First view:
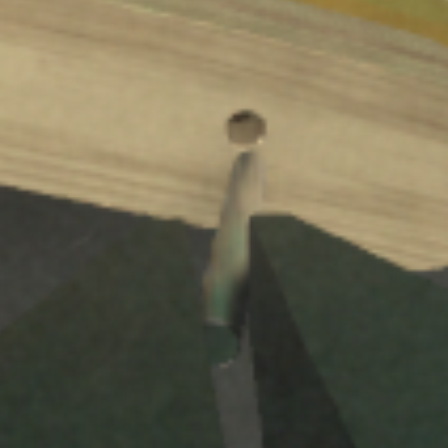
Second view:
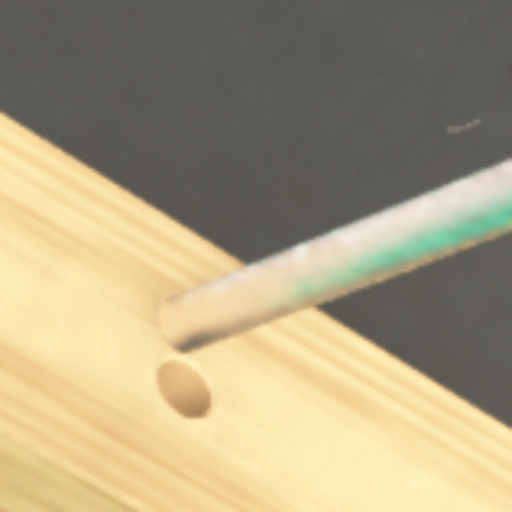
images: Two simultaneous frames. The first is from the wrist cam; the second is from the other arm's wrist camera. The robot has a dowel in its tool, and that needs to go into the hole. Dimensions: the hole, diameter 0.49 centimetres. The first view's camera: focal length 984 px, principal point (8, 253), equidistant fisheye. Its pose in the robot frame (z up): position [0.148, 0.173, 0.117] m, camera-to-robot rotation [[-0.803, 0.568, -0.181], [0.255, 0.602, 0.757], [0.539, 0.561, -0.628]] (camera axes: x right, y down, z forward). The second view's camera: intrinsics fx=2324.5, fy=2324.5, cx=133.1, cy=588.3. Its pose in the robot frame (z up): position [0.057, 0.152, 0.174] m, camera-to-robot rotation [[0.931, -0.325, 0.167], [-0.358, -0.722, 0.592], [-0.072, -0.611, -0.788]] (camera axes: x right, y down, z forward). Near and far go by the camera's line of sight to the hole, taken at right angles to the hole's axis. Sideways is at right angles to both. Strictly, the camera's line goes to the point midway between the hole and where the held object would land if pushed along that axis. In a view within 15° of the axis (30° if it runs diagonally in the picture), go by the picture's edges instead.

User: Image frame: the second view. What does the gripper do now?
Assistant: Tilt the dowel's tail end 15° toward the top of the picture, pivoting on its tip. Move the dowel 4 mm toward the bottom of the picture and 3 mm toward the viewer. Then guide it straight in.
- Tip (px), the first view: (250, 166)
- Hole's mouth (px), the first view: (244, 130)
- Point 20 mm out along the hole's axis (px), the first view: (266, 215)
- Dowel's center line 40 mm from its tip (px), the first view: (223, 301)
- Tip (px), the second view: (177, 325)
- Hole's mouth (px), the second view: (186, 387)
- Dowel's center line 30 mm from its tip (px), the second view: (509, 196)
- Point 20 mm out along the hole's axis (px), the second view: (358, 240)
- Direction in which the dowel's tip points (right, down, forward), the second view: [-0.70, 0.20, 0.69]
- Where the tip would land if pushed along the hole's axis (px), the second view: (172, 330)
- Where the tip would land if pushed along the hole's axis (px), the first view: (249, 163)
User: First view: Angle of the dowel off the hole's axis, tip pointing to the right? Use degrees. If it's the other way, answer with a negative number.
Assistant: 7
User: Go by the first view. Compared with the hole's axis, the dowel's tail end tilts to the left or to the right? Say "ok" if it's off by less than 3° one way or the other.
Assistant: Left
